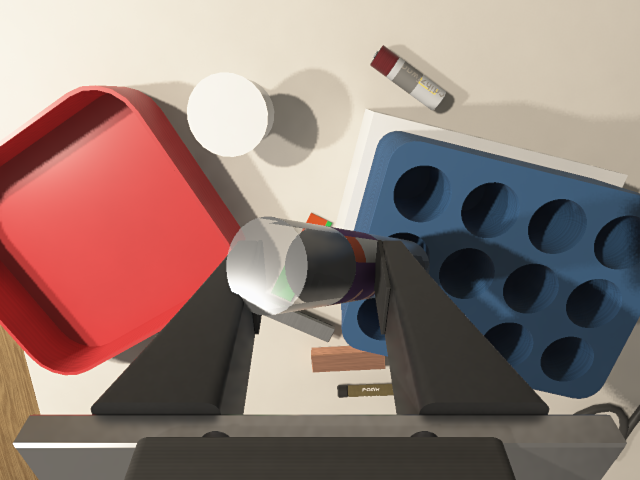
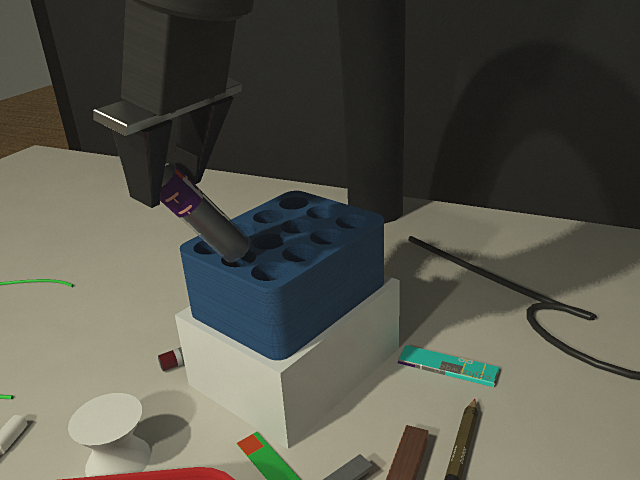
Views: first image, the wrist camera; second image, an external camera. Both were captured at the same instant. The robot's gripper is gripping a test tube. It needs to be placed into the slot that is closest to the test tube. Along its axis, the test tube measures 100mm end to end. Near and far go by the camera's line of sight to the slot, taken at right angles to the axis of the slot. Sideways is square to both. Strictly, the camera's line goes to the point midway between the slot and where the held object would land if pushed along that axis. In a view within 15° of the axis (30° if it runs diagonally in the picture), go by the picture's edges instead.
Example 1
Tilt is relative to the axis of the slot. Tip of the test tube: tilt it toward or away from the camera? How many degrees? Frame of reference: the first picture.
Toward, 30°

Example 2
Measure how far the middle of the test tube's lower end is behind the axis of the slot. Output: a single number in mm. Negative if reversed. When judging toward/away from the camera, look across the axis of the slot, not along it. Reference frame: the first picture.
+0.8

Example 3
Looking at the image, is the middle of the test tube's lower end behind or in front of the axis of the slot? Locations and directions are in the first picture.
behind

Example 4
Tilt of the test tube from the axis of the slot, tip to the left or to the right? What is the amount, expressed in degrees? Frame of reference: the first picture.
right, 16 degrees
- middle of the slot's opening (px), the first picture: (402, 258)
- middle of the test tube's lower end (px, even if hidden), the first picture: (404, 266)
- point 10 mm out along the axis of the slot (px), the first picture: (405, 267)
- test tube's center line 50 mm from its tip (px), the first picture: (356, 265)
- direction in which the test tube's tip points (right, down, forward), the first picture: [0.48, 0.05, 0.88]
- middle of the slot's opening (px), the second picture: (238, 258)
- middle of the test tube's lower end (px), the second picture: (238, 250)
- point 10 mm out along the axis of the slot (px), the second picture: (236, 245)
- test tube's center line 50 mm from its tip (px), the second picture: (189, 203)
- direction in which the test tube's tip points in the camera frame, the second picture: [0.53, 0.59, 0.60]
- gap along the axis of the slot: 6.5 mm
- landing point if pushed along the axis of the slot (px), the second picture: (239, 258)
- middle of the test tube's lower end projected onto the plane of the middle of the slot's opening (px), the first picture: (402, 260)

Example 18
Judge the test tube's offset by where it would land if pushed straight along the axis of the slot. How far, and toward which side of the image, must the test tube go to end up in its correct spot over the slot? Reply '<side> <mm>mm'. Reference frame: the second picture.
left 0.7mm

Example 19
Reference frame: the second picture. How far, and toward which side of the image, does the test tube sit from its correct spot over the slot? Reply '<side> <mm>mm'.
right 0.7mm
